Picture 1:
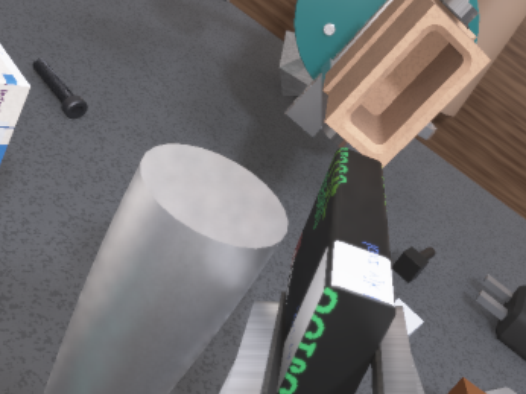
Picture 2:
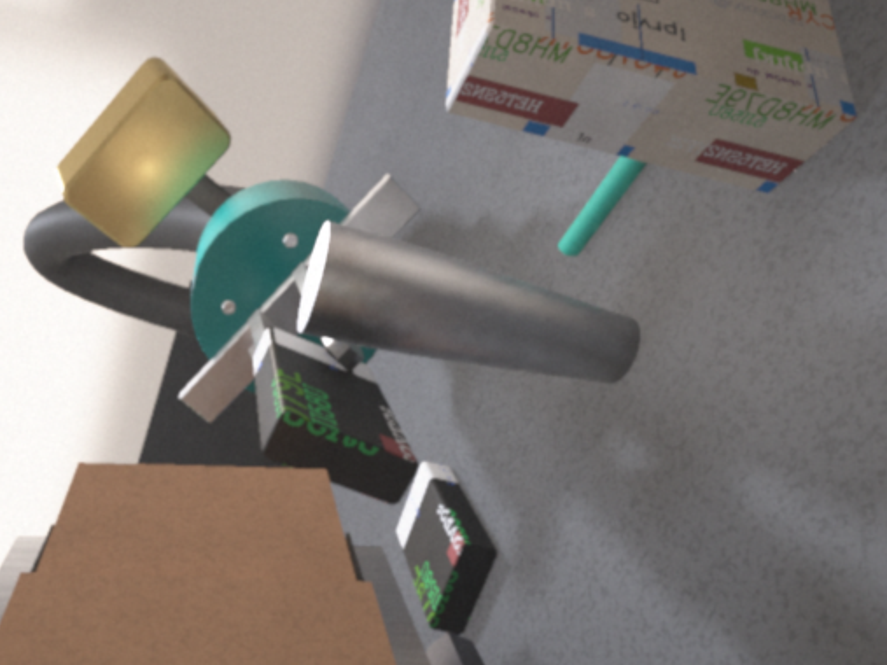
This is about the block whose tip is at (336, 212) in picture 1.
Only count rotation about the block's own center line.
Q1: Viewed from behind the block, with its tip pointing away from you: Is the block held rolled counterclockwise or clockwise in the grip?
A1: Clockwise
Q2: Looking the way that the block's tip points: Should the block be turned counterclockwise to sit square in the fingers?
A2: Yes
